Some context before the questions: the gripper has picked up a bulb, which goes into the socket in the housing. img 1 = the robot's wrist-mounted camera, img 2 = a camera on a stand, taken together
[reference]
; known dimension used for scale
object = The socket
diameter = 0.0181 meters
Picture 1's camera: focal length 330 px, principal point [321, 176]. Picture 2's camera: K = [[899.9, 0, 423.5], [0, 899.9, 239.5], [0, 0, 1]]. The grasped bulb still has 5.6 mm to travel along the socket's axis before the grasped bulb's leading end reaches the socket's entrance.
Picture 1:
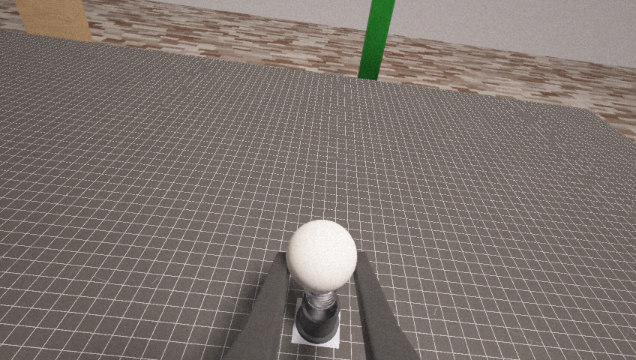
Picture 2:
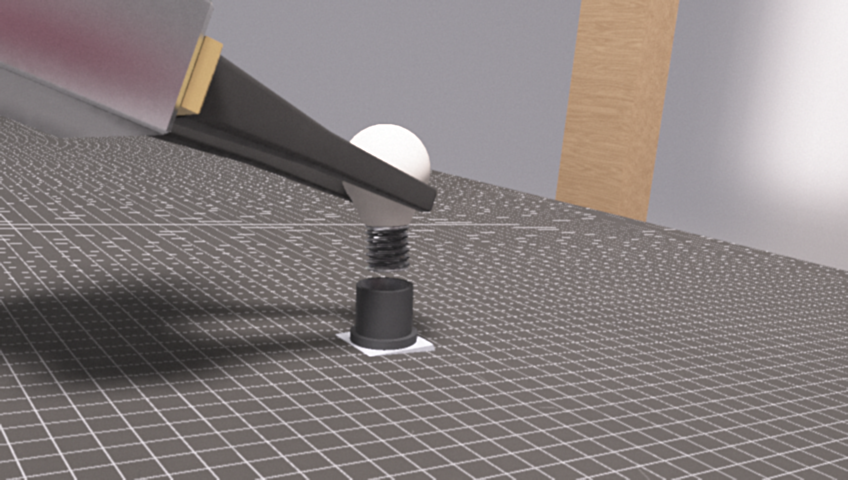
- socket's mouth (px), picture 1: [321, 304]
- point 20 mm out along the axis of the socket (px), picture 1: [325, 285]
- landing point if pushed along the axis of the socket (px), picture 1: [320, 301]
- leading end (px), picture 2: [388, 269]
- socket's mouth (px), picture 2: [384, 284]
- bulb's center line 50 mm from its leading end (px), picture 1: [321, 238]
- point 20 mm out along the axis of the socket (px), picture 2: [386, 232]
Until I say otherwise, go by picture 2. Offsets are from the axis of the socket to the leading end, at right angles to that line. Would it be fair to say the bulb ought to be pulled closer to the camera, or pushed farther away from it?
pulled
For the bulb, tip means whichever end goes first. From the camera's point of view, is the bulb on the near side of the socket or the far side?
The far side.
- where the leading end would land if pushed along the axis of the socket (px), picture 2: [388, 283]
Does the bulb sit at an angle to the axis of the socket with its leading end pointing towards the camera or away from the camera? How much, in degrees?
towards, 6 deg
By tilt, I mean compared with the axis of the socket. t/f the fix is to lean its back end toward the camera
true
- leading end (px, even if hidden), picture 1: [321, 296]
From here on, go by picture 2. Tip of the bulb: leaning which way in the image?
Right
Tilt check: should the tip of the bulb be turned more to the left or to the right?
left
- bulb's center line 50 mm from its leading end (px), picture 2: [384, 134]
